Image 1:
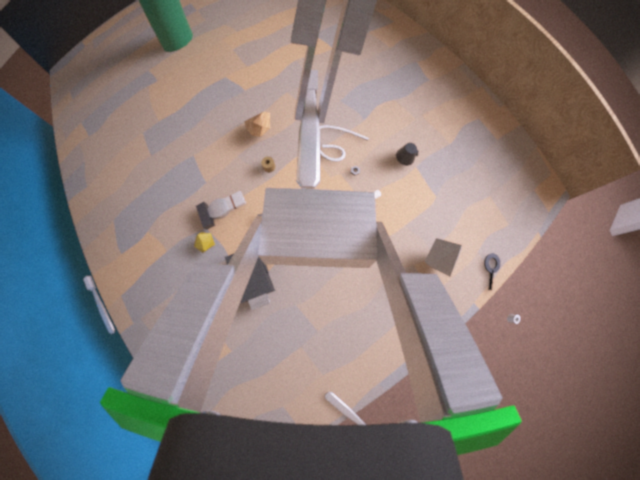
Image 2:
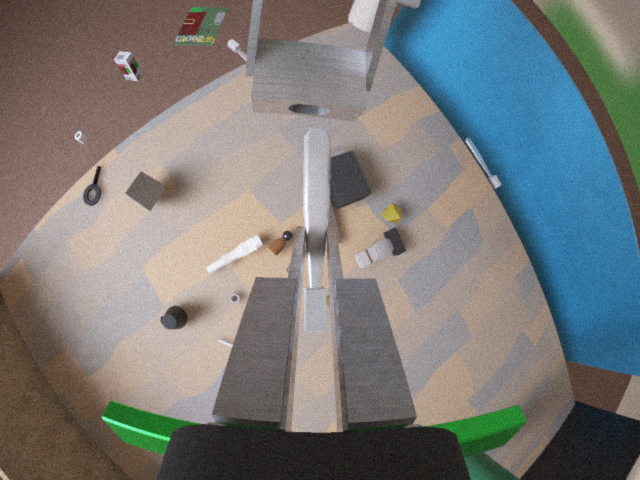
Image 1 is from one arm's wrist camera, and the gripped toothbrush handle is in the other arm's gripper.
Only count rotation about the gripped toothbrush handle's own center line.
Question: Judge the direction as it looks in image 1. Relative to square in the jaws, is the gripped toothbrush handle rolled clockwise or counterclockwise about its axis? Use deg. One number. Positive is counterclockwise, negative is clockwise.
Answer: 10
